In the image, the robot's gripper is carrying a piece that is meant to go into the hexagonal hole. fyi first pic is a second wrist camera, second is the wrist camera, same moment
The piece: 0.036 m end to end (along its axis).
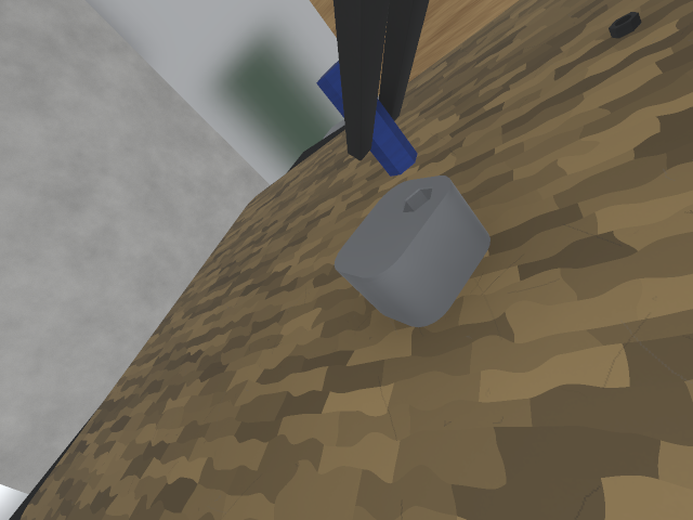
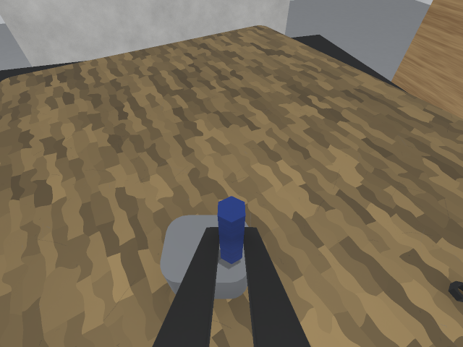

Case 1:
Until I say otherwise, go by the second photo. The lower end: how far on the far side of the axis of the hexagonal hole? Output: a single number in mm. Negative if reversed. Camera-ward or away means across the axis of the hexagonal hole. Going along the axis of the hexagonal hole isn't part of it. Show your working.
The second photo: lower end at [231, 252], hexagonal hole at [228, 255]
The first photo: lower end at [403, 165], hexagonal hole at [416, 199]
Let g be the gap along the axis, d the offset away from the second photo's camera, and s the offset to the right in the second photo
s ≈ 1.3 mm
In the second photo it looks 1.5 mm out along the axis: 0.39 g + 0.92 d - 0.01 s = 1.5
In the first photo it looks 11.5 mm out along the axis: 0.9 g + 0.36 d + 0.23 s = 11.5
Solving: g = 14.2 mm, d = -4.4 mm
Answer: -4.4
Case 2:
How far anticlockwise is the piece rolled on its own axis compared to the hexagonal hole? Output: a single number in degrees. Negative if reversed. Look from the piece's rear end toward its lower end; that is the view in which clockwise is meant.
0
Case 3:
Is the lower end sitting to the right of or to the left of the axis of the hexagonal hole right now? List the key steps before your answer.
Lower end at [231, 252], hexagonal hole at [228, 255]
Gap along the axis ≈ 14.2 mm
Pushed straight in, it lands at [231, 264]
Its miss has a component of 2.6 px to the right
Scale that way ≈ 1.93 px/mm
Offset = 2.6 / 1.93 = 1.3 mm
Answer: right
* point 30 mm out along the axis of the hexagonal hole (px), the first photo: [364, 132]
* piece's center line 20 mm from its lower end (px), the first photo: [366, 115]
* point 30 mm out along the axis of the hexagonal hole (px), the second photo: [228, 226]
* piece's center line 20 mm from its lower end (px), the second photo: [231, 231]
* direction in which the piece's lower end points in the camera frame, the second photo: [0.00, 0.67, 0.74]
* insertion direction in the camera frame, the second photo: [0.00, 0.67, 0.74]
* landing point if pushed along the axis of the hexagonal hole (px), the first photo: [427, 195]
